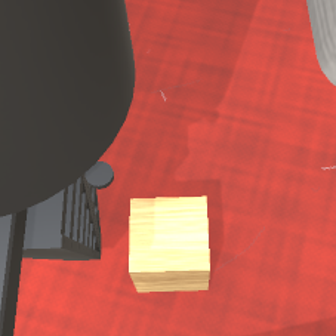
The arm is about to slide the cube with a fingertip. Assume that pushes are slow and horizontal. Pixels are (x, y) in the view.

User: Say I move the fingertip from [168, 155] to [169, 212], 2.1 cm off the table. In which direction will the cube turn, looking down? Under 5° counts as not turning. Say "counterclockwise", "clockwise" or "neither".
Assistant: neither
